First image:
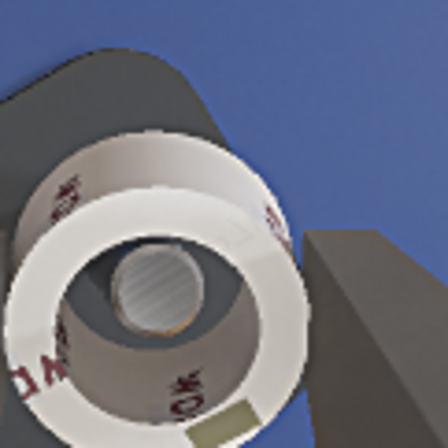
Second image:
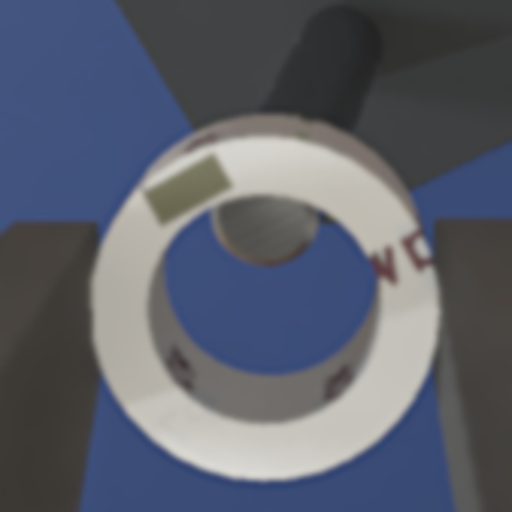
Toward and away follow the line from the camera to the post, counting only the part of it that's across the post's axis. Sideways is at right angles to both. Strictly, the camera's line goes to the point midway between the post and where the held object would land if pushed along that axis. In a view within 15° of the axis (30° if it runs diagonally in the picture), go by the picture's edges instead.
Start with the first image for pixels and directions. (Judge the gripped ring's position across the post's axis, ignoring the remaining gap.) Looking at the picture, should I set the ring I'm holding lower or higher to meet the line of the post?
lower
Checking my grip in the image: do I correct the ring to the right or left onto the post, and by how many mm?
Right, 1.3 mm
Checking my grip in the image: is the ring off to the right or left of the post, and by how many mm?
Left, 1.3 mm
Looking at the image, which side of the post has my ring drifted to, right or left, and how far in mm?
Left, 1.3 mm
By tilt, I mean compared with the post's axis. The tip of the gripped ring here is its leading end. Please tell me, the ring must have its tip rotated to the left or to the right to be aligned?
To the left.
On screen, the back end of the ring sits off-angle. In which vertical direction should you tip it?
Up
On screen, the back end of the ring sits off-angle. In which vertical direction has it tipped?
Down
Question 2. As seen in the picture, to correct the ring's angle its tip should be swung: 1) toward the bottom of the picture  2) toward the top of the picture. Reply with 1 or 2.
1
